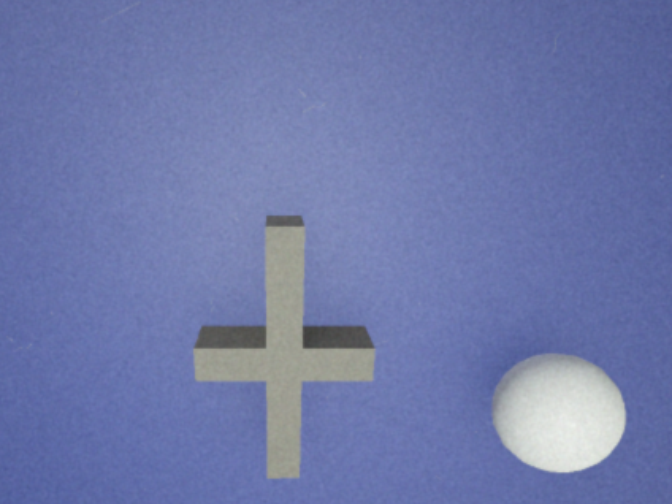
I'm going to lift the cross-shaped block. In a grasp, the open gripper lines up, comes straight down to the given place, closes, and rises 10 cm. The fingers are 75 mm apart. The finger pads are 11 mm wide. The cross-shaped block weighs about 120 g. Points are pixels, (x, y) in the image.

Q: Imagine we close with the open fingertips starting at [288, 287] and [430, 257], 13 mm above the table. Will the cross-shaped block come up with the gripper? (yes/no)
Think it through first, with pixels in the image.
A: Way in: a finger hits the cross-shaped block at [289, 311].
Answer: no
